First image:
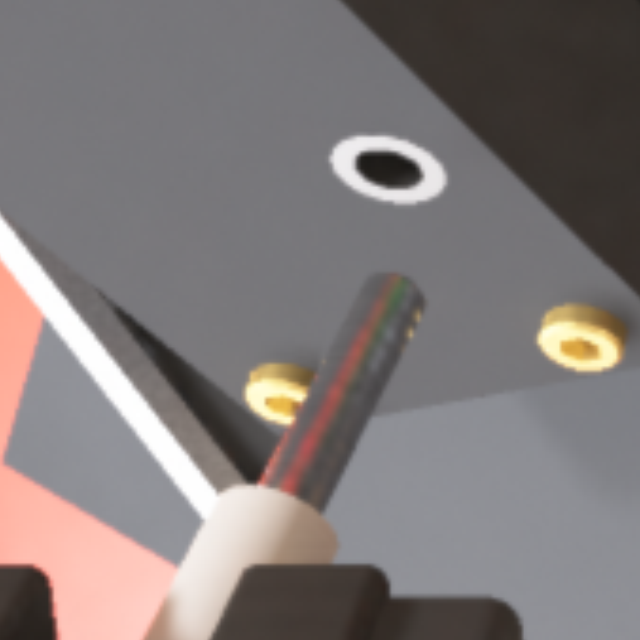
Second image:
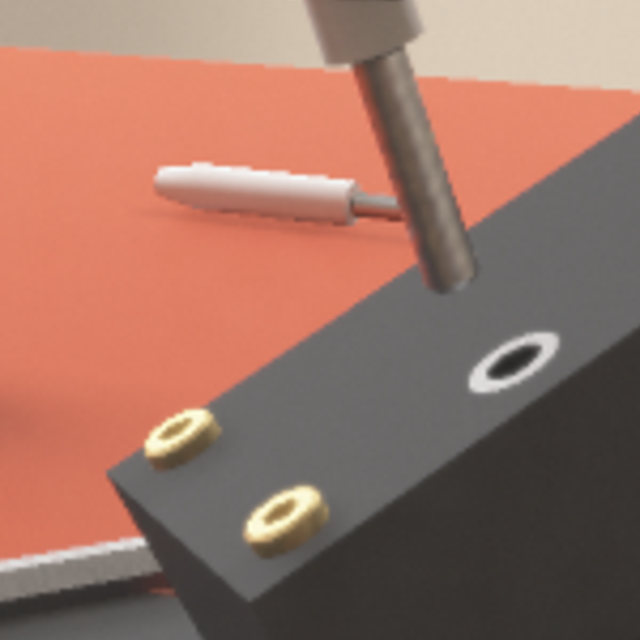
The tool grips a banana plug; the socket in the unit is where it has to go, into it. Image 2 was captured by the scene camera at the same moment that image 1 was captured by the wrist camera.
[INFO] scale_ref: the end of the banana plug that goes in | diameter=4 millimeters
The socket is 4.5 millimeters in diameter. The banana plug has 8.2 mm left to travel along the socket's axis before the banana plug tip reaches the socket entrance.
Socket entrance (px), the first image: (388, 168)
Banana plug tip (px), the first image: (398, 288)
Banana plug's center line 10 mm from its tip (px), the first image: (332, 416)
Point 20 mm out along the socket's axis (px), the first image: (304, 451)
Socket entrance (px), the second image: (513, 362)
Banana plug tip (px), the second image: (455, 285)
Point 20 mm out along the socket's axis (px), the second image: (388, 128)
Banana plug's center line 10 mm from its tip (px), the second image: (410, 153)
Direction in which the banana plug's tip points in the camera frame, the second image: [0.30, 0.94, 0.13]
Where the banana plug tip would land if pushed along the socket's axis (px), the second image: (506, 381)
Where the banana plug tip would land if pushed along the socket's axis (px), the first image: (429, 177)
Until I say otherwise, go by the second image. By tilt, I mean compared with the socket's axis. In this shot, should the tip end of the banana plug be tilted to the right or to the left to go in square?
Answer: It should be tilted to the right.
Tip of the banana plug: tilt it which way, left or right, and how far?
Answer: 9° to the right
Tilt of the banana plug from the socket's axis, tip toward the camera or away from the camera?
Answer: Toward
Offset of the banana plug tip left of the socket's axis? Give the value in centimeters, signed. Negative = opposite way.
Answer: 0.1
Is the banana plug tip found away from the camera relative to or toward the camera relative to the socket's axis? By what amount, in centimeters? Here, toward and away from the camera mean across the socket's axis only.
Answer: 0.2 cm toward
